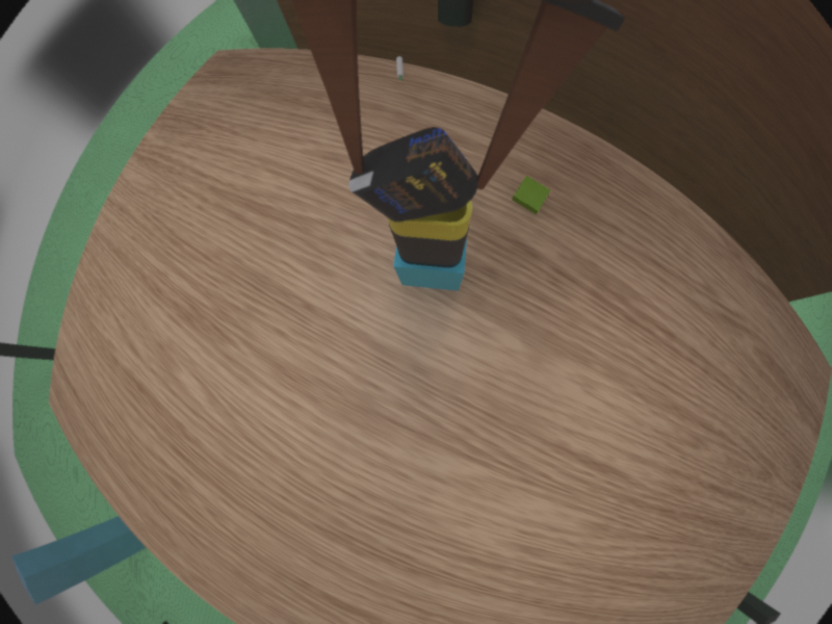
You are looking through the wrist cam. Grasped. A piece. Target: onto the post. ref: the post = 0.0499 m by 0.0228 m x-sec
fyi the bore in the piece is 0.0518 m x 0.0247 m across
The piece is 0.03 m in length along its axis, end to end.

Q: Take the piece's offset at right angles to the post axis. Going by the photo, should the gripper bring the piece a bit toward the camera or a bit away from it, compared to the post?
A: A bit away from the camera, 3.5 mm.
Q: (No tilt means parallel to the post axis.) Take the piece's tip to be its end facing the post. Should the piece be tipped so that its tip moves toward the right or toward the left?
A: Its tip should move toward the left.
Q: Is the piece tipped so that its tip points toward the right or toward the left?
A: Its tip points toward the right.
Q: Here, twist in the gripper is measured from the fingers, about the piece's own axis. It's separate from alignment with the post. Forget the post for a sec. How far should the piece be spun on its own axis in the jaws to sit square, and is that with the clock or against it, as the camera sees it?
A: 2 degrees against the clock
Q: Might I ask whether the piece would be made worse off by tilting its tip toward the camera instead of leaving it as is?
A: Yes
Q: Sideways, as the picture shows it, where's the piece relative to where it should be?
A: Too far right
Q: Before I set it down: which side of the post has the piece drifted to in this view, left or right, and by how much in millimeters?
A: Right, 0.9 millimeters
